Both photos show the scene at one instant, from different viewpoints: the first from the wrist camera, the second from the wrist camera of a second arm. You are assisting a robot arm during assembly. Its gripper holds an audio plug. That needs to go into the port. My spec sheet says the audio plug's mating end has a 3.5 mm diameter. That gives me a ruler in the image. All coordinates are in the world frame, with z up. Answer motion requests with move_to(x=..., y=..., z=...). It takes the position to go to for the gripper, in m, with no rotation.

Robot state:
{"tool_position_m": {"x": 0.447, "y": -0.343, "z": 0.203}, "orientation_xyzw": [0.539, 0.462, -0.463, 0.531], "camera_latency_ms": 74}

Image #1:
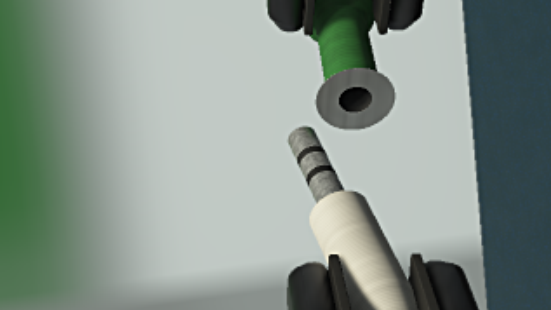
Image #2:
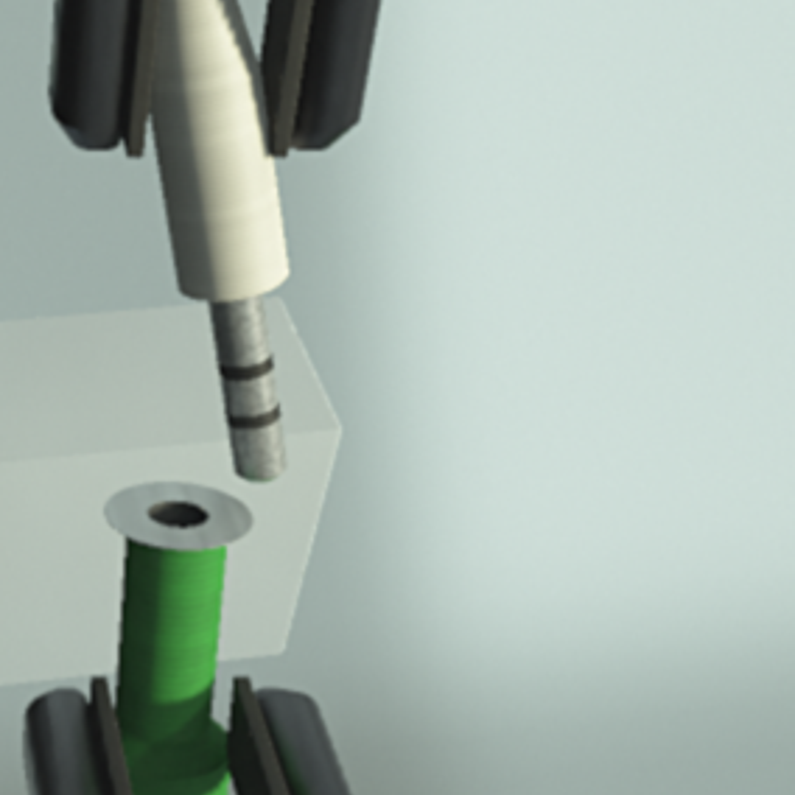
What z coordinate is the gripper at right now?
0.203 m
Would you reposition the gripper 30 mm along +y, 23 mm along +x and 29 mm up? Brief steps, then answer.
Now at {"x": 0.447, "y": -0.343, "z": 0.203}
Move by {"x": 0.023, "y": 0.030, "z": 0.029}
x: 0.447 + 0.023 = 0.470
y: -0.343 + 0.030 = -0.313
z: 0.203 + 0.029 = 0.232
Answer: move_to(x=0.470, y=-0.313, z=0.232)
